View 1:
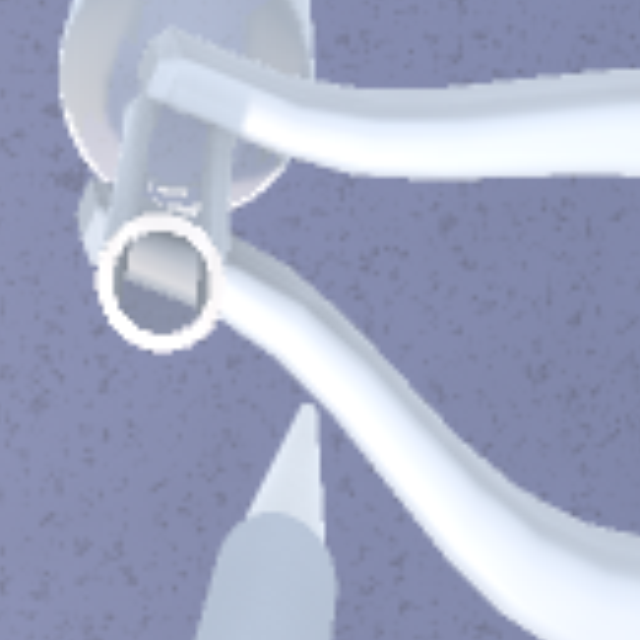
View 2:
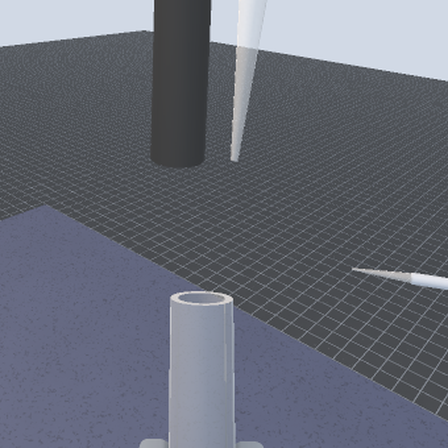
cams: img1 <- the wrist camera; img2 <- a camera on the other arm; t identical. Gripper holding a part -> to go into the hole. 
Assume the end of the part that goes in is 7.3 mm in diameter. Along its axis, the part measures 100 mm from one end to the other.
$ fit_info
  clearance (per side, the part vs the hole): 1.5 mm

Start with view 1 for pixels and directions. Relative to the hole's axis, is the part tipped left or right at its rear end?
Left
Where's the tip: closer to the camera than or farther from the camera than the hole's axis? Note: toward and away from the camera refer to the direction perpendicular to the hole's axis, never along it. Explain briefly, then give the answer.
View 1: tip at (308, 411), hole at (161, 282)
View 2: tip at (234, 160), hole at (201, 297)
Let g be the gap along the axis, d the offset away from view 1's camera, and s the offset to the right in view 1
s ≈ 14.8 mm
In view 1 it looks 8.3 mm out along the axis: 0.37 g + 0.93 d - 0.07 s = 8.3
In view 2 it looks 25.8 mm out along the axis: 0.98 g - 0.07 d - 0.19 s = 25.8
Solving: g = 29.1 mm, d = -1.5 mm
So: Closer
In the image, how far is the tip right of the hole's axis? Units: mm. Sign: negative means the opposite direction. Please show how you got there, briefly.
Tip at (308, 411), hole at (161, 282)
Gap along the axis ≈ 29.1 mm
Pushed straight in, it lands at (303, 280)
Its miss has a component of 142.3 px right
Scale that way ≈ 9.58 px/mm
Offset = 142.3 / 9.58 = 14.9 mm
So: +14.9
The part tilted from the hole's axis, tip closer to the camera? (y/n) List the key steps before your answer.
If it were straight, the part would be seen about 24° from end-on
It's seen about 14° from end-on
Its rear end leans 24 - 14 = 10° closer to the camera, so its tip points farther from the camera
So: No
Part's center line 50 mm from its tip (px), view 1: (271, 603)
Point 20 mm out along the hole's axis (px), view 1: (150, 368)
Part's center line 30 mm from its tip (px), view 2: (249, 26)
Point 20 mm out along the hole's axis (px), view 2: (201, 202)
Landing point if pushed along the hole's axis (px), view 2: (236, 314)
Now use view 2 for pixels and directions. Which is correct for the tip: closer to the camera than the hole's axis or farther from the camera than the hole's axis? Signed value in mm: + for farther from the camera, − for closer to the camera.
-13.1
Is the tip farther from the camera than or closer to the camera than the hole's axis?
Closer
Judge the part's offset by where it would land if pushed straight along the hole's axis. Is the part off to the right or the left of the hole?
It's off to the right.
